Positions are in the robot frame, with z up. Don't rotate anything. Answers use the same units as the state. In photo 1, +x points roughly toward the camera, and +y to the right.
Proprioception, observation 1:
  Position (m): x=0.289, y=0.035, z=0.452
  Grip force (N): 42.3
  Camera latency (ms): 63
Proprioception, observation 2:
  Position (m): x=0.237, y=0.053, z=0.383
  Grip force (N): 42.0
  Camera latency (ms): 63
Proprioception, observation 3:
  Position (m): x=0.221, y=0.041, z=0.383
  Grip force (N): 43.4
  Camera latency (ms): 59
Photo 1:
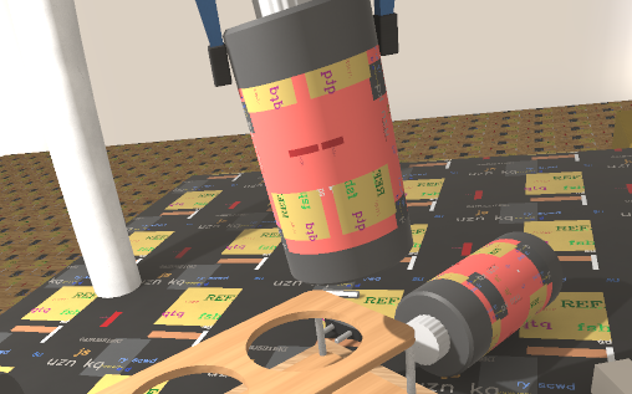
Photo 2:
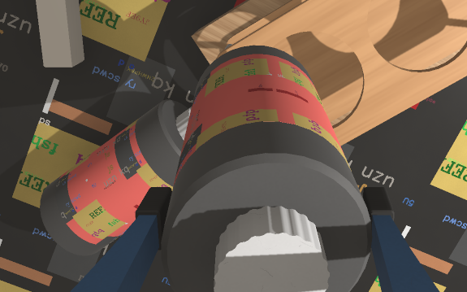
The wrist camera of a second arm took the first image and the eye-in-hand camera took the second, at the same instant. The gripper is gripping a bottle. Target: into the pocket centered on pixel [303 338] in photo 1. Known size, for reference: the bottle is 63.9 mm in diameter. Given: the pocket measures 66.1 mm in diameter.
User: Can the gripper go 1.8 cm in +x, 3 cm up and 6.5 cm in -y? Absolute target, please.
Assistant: x=0.239, y=-0.024, z=0.413
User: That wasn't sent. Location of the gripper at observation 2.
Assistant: x=0.237, y=0.053, z=0.383
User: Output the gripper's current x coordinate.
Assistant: 0.221 m
